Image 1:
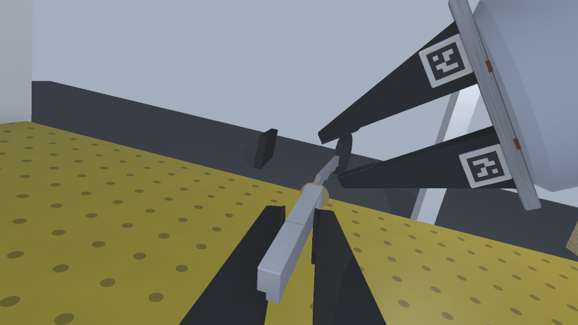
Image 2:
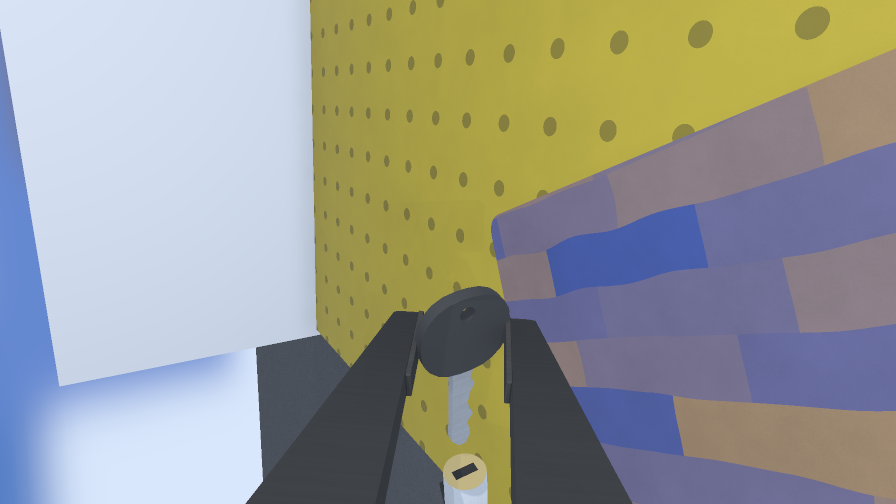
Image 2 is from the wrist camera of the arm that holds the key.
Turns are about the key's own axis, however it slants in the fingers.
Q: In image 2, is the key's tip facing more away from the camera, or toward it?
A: Away
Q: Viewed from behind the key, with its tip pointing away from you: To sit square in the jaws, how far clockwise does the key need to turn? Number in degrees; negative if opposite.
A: 31.3
